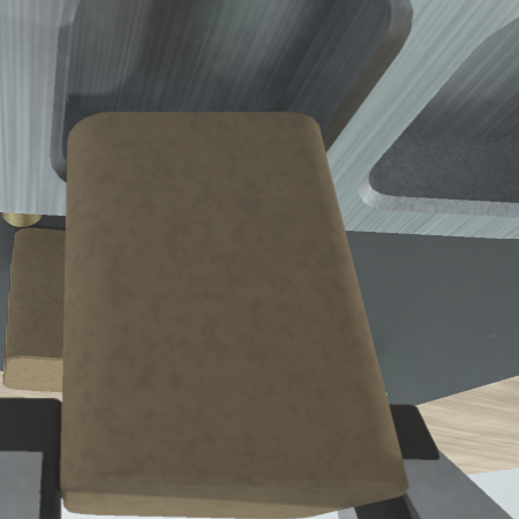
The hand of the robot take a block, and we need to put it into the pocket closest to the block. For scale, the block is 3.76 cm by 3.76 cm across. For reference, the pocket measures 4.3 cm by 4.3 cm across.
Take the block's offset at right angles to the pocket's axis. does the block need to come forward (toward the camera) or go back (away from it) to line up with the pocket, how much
forward, 12.0 mm

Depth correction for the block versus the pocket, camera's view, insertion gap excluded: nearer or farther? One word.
nearer

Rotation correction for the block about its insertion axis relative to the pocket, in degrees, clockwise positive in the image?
+4.6

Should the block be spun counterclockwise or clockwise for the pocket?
Clockwise

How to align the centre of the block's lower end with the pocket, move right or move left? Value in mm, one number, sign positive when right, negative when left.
5.5
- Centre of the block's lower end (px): [177, 188]
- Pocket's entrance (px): [204, 109]
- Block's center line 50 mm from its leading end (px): [205, 498]
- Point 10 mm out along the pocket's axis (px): [210, 160]
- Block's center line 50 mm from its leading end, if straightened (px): [205, 498]
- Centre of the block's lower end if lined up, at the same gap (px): [207, 136]
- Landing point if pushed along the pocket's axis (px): [175, 163]
